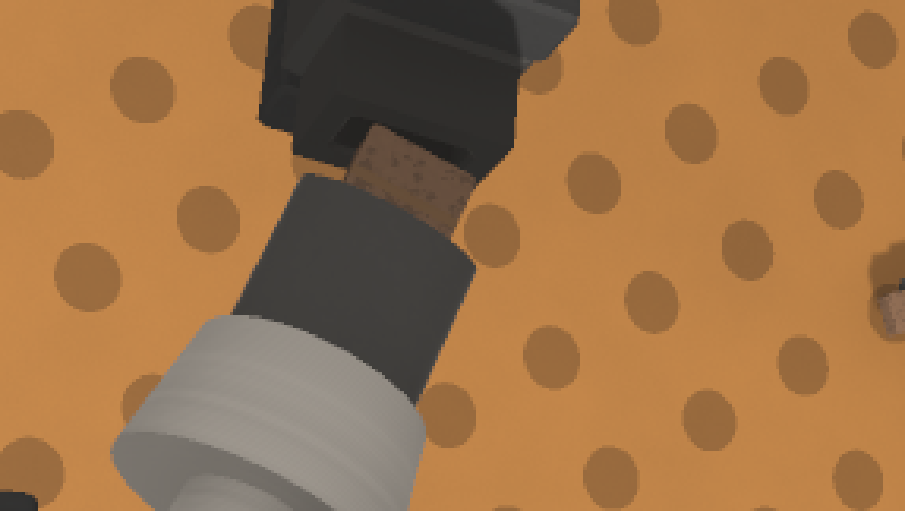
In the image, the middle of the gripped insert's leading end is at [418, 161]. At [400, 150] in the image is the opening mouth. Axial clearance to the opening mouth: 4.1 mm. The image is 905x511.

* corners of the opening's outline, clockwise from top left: [352, 117], [471, 154], [446, 181], [330, 146]
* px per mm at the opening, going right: 12.1
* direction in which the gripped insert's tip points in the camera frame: [0.41, -0.81, 0.41]
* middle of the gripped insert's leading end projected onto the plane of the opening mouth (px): [422, 117]
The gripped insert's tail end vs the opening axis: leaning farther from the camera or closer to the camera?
closer
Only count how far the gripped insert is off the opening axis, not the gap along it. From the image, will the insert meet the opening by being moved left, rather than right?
Yes
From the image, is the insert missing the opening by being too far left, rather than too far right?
No
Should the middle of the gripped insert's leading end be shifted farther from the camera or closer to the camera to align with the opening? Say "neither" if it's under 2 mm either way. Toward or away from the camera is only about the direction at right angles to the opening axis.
farther
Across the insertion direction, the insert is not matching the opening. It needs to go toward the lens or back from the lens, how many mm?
Back from the lens, 5 mm.
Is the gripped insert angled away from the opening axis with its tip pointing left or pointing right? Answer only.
right
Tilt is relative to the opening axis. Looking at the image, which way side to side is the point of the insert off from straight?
Right
